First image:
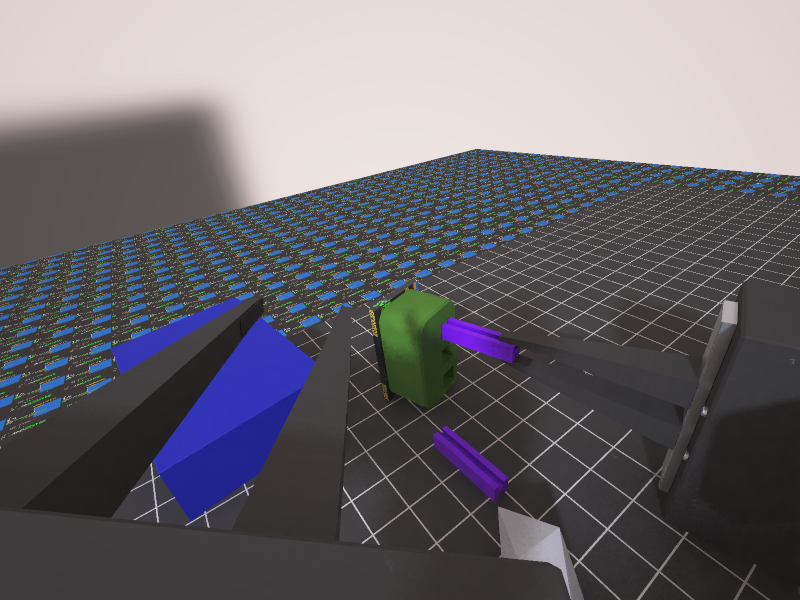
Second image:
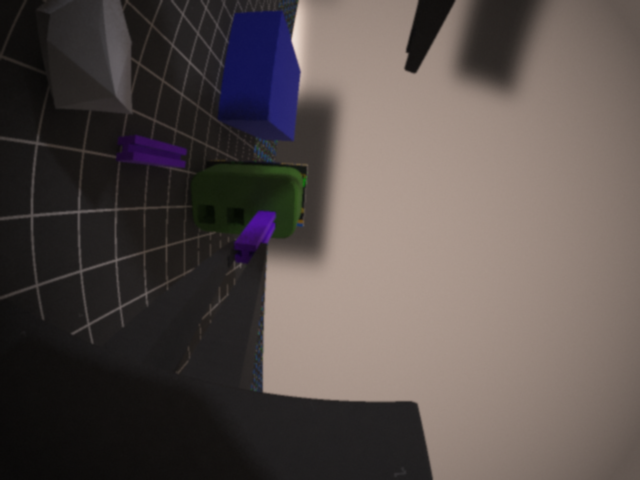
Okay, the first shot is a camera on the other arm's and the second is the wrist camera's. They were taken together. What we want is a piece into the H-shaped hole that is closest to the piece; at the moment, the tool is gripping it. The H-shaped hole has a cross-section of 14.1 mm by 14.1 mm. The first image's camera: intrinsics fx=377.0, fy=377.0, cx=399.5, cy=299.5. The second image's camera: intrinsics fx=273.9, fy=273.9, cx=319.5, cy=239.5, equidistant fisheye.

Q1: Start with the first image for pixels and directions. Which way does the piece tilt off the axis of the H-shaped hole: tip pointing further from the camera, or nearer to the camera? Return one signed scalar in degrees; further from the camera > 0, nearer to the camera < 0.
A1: -0.1
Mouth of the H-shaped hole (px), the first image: [445, 328]
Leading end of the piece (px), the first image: [446, 328]
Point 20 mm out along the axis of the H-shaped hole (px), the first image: [467, 335]
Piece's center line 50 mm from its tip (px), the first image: [504, 347]
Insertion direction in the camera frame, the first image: [-0.79, -0.23, 0.57]
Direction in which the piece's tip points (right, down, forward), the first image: [-0.79, -0.23, 0.57]
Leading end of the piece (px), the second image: [266, 219]
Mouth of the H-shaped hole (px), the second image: [266, 219]
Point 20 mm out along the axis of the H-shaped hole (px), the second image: [260, 229]
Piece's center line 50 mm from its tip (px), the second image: [249, 247]
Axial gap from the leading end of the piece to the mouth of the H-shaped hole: 0.2 mm
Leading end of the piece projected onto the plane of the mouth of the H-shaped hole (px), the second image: [267, 219]
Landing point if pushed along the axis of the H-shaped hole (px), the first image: [445, 328]

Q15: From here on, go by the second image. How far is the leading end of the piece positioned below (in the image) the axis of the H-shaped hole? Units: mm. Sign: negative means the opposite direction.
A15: 0.0
